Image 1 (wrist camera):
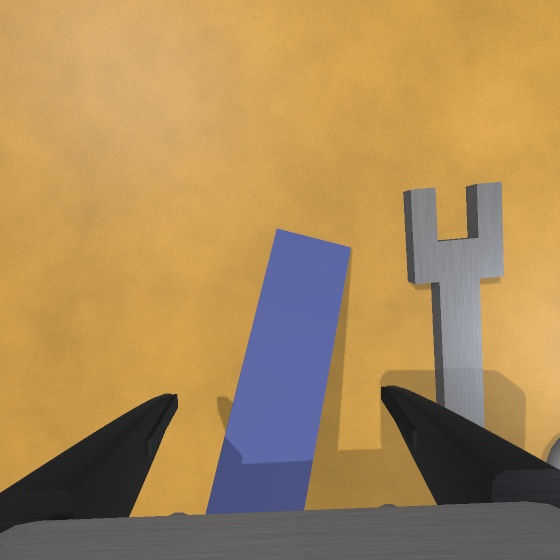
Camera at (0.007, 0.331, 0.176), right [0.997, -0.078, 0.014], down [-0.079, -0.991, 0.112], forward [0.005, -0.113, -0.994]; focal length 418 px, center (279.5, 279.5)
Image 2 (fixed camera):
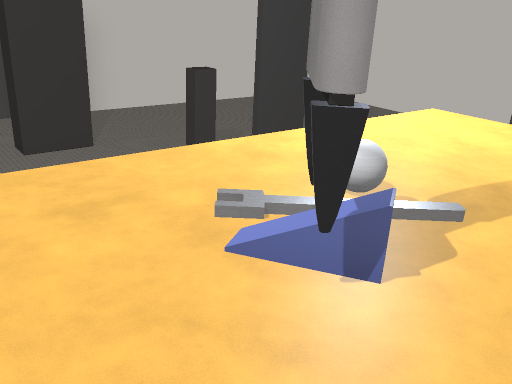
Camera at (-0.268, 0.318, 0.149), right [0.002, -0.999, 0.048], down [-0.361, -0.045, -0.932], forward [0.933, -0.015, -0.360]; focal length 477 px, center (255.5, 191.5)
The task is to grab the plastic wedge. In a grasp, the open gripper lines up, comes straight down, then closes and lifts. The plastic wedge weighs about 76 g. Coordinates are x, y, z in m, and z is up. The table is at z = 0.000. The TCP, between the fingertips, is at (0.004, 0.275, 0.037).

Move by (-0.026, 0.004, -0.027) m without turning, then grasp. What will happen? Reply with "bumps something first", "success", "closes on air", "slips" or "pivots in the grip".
bumps something first
